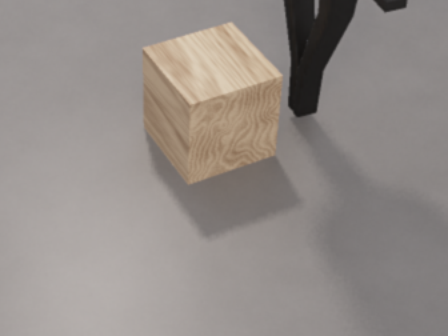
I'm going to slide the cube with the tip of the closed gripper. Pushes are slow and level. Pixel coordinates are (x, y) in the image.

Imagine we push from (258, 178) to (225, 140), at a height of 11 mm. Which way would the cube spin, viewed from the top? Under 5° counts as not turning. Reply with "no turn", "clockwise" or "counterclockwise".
no turn
